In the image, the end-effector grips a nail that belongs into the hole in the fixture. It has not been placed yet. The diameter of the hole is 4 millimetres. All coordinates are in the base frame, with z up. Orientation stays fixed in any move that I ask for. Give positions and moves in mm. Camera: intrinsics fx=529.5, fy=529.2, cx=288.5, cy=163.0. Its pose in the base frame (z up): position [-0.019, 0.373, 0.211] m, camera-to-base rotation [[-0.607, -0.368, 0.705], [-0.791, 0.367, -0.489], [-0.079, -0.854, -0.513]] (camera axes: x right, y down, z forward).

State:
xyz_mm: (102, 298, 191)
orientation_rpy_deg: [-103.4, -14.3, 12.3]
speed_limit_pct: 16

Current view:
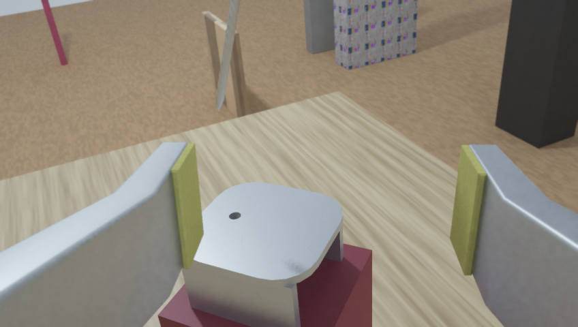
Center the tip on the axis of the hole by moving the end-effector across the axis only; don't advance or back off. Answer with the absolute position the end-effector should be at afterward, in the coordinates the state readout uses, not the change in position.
(97, 301, 191)
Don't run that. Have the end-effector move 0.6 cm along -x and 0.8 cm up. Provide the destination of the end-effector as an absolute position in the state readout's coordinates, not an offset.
(96, 298, 199)
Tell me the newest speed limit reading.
16%
